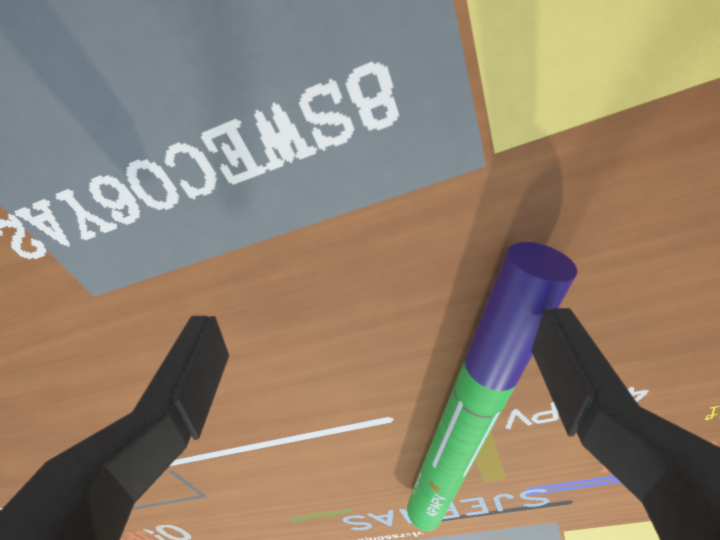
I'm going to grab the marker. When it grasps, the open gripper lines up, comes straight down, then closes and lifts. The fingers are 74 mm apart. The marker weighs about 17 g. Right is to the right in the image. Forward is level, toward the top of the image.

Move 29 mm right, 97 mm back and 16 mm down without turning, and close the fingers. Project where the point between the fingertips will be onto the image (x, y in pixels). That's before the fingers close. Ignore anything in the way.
(439, 471)

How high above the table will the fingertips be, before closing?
4 mm

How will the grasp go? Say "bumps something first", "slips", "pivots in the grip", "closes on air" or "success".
success

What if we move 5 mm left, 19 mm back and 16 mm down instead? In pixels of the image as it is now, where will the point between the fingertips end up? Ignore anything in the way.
(356, 338)
